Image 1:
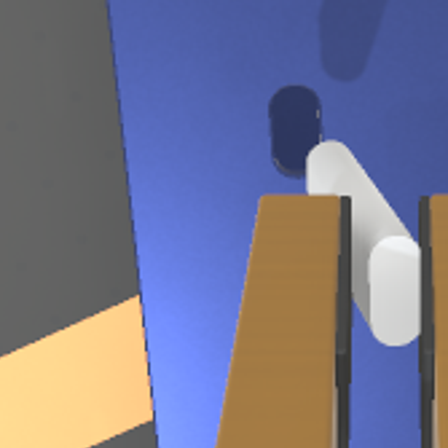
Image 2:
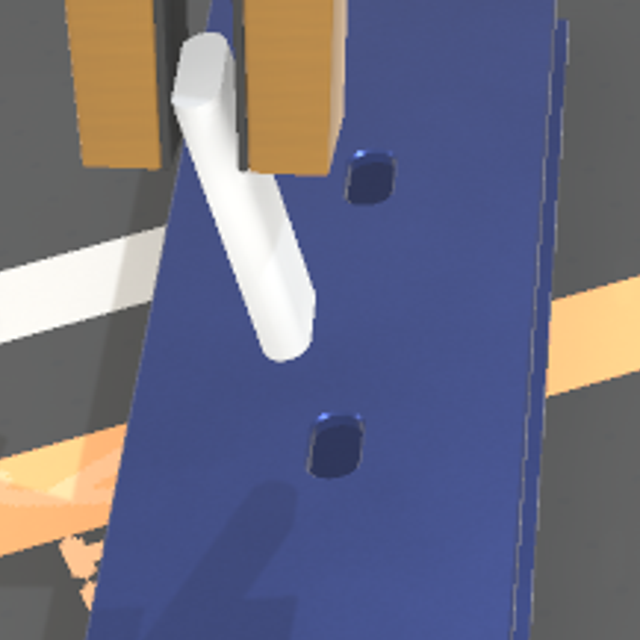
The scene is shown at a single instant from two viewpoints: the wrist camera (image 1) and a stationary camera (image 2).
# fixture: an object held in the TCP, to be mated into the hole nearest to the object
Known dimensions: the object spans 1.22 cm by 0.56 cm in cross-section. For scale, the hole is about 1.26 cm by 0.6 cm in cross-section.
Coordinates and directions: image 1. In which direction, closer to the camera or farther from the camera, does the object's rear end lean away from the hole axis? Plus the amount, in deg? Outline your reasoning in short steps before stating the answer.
Tip at (330, 189)
30 mm back along its center line: (384, 272)
If it were straight, that would be at (350, 312)
The difference has a component of 32.8 px closer to the camera
At about 8.17 px/mm, that's 32.8 / 8.17 = 4.0 mm
Its rear end leans asin(4.0 / 30) = 8° that way, so its tip points farther from the camera
So: 8° closer
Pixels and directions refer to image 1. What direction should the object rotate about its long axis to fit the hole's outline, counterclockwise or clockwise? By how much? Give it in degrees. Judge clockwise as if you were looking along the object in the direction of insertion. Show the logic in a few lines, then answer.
Across its tip, its midline runs from (307, 191) to (353, 187)
Matched to the hole, that would run from (307, 192) to (353, 186)
So it's rolled about 2° clockwise
So: 2° counterclockwise
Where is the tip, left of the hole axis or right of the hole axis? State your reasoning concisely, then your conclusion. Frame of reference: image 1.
Tip at (330, 189), hole at (296, 132)
Gap along the axis ≈ 16.7 mm
Pushed straight in, it lands at (321, 132)
Its miss has a component of 25.0 px right
Scale that way ≈ 7.8 px/mm
Offset = 25.0 / 7.8 = 3.2 mm
So: right
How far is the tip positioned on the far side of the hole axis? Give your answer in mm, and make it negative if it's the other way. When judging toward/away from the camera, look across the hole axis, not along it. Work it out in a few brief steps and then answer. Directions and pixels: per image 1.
Image 1: tip at (330, 189), hole at (296, 132)
Image 2: tip at (289, 323), hole at (335, 444)
Let g be the gap along the axis, d the offset away from image 1's camera, and s the offset to the right in image 1
s ≈ 3.2 mm
In image 1 it looks 7.4 mm out along the axis: 0.41 g + 0.91 d - 0.01 s = 7.4
In image 2 it looks 14.1 mm out along the axis: 0.82 g + 0.57 d + 0.05 s = 14.1
Solving: g = 16.5 mm, d = 0.7 mm
So: 0.7
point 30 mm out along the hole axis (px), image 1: (310, 240)
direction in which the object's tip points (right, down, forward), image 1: [-0.21, -0.35, 0.91]
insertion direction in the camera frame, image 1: [-0.09, -0.49, 0.86]
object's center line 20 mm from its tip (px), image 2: (240, 187)
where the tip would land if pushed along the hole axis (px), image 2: (307, 444)
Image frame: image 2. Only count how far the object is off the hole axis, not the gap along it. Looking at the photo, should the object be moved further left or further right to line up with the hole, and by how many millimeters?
Further right, 3.1 mm
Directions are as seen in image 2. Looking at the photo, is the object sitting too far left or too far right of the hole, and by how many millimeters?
Too far left, 3.1 mm
